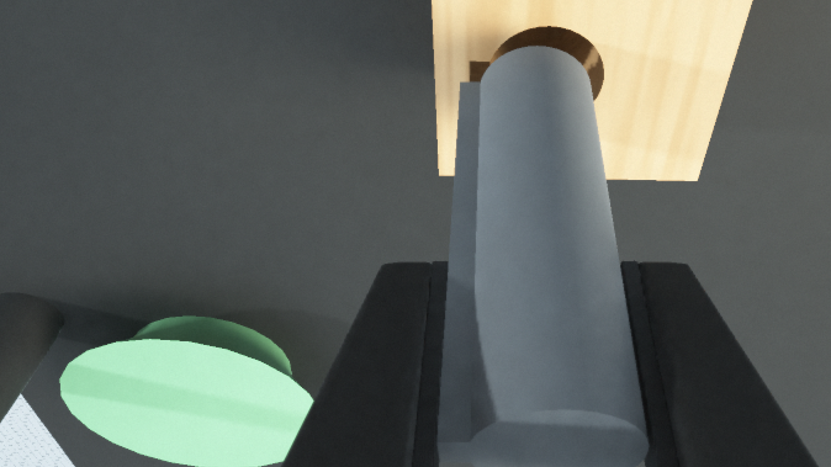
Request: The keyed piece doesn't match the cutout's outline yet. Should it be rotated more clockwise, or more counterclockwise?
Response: It should be rotated more clockwise.
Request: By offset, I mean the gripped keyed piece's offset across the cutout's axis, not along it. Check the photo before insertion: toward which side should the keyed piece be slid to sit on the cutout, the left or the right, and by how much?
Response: The right, 2.1 mm
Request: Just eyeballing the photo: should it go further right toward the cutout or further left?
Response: It should go further right.
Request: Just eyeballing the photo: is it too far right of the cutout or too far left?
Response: It's too far left.
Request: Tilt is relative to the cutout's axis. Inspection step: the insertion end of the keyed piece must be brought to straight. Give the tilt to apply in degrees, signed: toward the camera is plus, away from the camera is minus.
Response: -2°
